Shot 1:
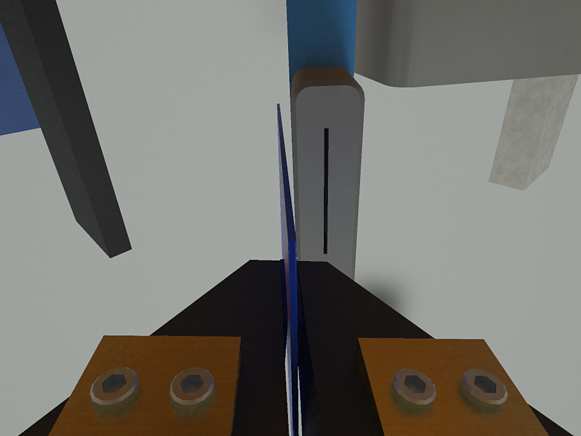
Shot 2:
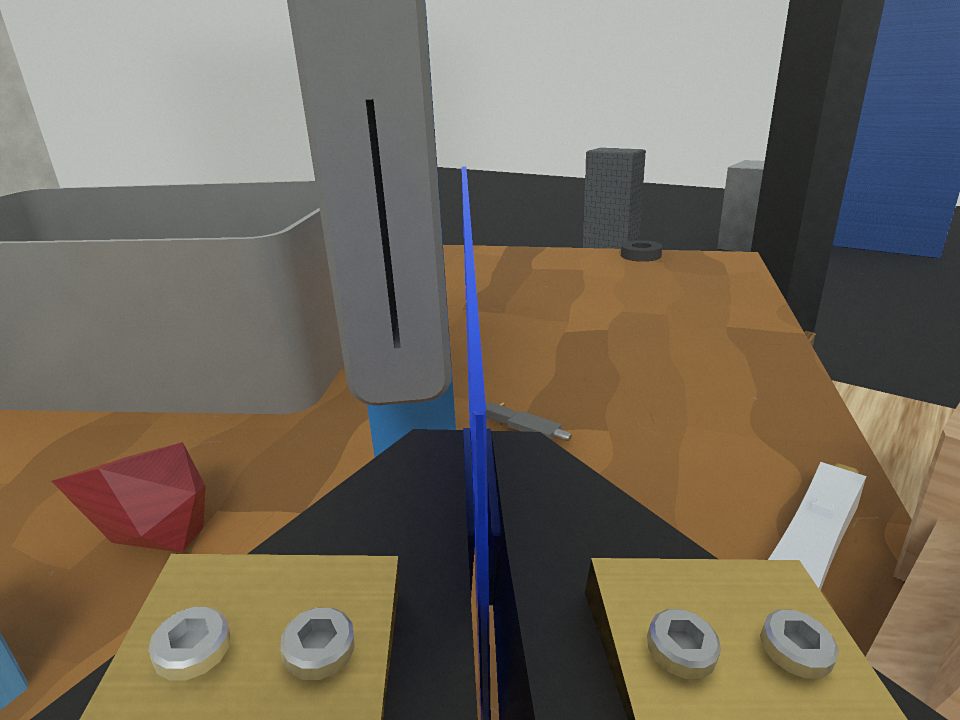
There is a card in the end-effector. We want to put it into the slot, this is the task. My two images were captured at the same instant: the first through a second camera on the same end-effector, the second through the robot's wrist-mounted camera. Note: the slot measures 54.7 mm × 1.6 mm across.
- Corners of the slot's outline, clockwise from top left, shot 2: [365, 103], [373, 103], [400, 345], [393, 345]
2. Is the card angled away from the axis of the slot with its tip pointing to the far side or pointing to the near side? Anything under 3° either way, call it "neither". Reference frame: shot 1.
neither
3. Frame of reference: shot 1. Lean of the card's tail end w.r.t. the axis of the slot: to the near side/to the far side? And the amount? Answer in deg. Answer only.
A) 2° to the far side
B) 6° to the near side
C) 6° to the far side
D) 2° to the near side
D
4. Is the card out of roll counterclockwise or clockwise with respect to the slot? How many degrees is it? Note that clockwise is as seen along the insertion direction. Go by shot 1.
1° clockwise
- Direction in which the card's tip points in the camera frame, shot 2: [-0.04, -0.47, 0.88]
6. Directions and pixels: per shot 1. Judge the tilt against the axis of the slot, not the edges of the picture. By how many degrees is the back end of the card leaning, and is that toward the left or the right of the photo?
4°, toward the right.
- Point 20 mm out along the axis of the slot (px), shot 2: [379, 260]
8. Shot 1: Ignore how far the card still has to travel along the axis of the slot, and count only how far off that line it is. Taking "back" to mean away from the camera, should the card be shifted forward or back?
back
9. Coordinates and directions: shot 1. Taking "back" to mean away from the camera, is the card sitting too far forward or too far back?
too far forward
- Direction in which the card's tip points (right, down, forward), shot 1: [-0.05, -0.45, 0.89]
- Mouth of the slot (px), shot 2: [384, 235]
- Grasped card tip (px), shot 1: [280, 182]
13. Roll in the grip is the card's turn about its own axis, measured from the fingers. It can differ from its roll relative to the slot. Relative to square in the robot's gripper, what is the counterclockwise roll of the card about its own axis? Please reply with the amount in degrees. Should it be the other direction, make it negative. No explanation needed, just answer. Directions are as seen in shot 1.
4
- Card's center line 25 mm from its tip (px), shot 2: [470, 351]
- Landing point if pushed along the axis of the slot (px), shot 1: [281, 170]
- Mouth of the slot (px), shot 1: [325, 196]
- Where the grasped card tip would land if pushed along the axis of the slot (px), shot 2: [463, 280]
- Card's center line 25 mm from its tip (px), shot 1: [282, 214]
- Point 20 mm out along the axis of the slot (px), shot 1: [330, 222]
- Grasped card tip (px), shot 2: [467, 297]
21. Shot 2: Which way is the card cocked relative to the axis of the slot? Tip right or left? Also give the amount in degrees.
4° right
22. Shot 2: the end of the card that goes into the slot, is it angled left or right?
right
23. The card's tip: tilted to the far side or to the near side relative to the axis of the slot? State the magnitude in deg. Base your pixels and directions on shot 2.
3° to the near side
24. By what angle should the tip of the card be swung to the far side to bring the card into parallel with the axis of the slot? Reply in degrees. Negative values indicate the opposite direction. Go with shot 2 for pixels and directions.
3
